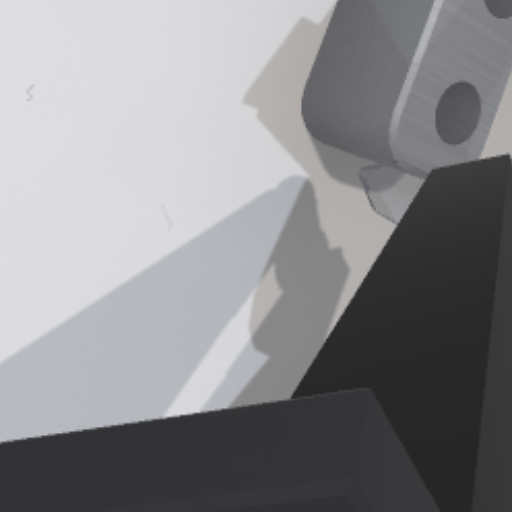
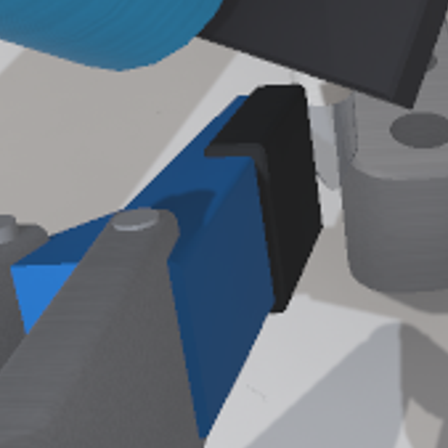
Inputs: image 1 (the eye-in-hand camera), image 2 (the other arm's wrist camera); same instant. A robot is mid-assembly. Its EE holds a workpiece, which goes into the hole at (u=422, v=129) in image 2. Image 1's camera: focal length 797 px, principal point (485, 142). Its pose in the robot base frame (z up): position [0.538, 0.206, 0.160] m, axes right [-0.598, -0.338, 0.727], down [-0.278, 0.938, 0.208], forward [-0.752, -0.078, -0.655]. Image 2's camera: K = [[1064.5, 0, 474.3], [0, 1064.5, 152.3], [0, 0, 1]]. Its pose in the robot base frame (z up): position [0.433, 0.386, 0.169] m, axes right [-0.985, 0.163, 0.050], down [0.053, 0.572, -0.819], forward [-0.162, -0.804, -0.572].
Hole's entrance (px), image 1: (458, 113)
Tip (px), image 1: (364, 172)
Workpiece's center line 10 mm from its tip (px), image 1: (392, 187)
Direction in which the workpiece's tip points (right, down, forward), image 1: [-0.66, -0.27, 0.70]
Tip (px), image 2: (333, 185)
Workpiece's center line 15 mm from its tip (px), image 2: (327, 129)
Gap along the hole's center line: 1 mm
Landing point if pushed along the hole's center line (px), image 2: (333, 187)
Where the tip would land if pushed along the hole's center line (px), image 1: (362, 172)
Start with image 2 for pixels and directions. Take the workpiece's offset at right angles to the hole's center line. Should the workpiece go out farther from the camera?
Yes
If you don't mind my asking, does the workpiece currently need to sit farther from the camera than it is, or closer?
farther
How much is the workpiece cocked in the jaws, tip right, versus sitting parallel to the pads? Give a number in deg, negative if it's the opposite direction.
0
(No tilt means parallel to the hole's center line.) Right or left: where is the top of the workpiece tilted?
left
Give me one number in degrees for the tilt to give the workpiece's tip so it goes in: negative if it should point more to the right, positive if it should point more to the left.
+3°
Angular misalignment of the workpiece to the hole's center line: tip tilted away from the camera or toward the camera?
Away
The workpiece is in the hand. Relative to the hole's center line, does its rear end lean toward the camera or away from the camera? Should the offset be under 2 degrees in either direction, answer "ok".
Toward
